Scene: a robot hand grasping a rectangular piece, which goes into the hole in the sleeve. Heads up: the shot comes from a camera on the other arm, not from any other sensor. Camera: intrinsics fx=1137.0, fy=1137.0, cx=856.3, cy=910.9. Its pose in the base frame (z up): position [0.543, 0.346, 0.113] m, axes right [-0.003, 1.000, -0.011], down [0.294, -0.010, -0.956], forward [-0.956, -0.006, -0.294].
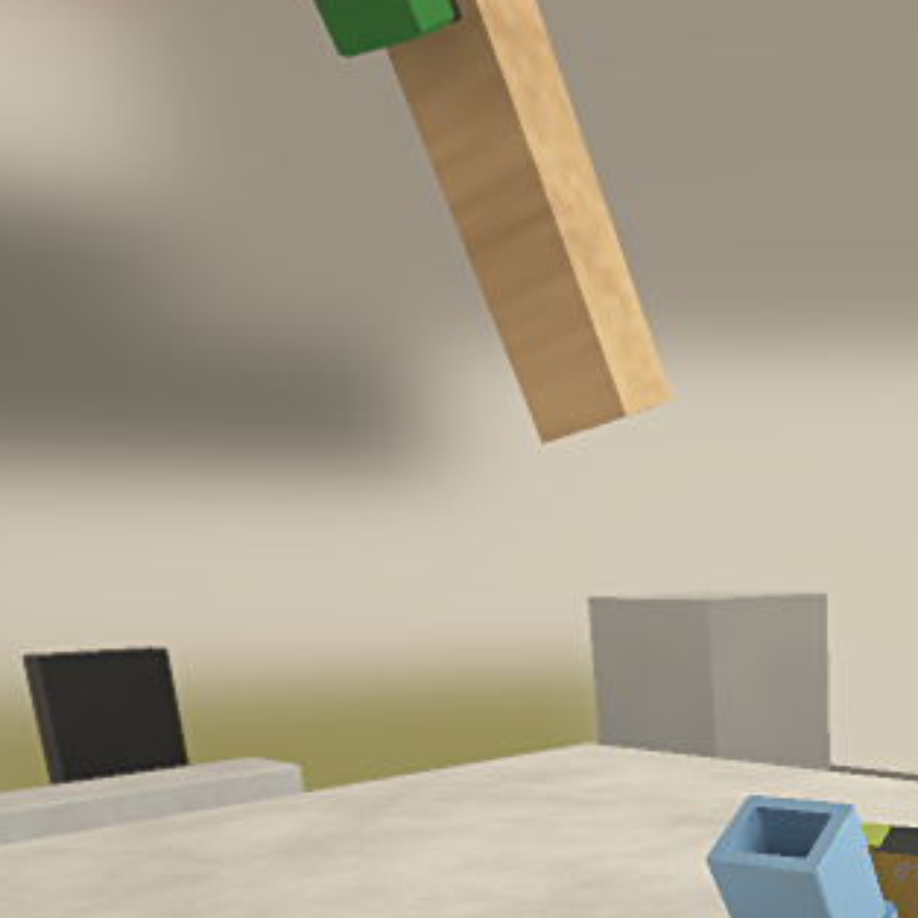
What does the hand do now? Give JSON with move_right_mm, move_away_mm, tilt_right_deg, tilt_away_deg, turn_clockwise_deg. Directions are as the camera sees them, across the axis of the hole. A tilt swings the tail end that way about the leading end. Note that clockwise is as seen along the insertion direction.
{"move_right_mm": 3.3, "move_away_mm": 0.9, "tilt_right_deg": 0, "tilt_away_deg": -18, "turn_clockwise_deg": 1}
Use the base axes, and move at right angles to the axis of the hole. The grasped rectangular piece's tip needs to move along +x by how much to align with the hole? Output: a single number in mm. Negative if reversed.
-1.3
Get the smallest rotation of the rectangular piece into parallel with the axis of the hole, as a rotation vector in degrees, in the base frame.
[-2, 17, 5]
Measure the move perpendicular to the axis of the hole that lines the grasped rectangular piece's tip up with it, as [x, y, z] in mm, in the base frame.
[-1.3, 2.9, 1.4]
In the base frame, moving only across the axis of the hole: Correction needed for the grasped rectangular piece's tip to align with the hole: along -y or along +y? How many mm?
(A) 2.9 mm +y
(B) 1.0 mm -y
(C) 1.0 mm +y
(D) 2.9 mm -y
A
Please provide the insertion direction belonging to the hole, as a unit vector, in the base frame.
[-0.44, 0.21, -0.87]
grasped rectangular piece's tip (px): (607, 422)
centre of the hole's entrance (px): (779, 831)
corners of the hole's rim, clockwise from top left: (755, 806), (833, 813), (806, 858), (726, 849)
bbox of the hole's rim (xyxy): [726, 806, 833, 858]
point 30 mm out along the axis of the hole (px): (735, 707)
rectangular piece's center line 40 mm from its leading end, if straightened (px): (487, 104)
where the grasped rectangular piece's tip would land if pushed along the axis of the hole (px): (765, 840)
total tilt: 18°
